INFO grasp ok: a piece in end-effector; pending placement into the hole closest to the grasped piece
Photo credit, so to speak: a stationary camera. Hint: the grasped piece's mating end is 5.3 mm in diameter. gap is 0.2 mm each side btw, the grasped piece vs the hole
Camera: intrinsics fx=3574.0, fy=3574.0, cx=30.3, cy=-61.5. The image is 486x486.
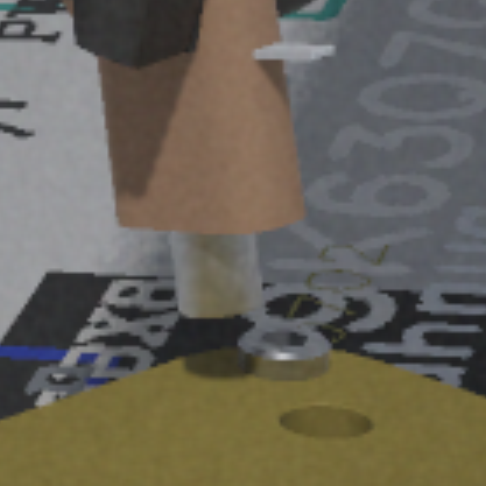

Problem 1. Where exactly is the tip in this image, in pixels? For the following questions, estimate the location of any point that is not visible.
(222, 308)
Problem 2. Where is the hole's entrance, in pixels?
(326, 420)
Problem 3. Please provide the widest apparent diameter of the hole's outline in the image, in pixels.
93 px
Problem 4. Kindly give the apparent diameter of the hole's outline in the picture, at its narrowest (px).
34 px
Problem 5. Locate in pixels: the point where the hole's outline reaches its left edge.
(279, 418)
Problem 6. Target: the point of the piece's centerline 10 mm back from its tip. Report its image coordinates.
(201, 149)
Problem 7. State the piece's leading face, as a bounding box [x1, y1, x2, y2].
[179, 297, 264, 319]
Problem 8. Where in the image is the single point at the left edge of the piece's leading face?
(179, 312)
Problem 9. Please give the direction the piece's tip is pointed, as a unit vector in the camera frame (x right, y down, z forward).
[0.13, 0.98, 0.12]
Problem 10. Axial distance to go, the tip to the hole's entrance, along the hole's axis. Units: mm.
5.4 mm
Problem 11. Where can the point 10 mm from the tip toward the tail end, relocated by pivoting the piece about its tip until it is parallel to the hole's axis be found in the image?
(227, 152)
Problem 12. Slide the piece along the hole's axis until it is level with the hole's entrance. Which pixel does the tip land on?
(219, 390)
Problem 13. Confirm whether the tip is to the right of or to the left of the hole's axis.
Left
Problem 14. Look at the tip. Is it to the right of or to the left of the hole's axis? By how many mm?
Left, 6.6 mm
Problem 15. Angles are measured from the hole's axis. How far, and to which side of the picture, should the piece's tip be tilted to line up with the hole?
9.5° to the left
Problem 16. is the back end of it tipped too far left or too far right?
left
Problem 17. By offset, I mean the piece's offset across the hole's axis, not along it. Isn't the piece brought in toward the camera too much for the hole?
No
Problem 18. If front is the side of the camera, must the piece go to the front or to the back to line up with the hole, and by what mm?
To the front, 4.2 mm.
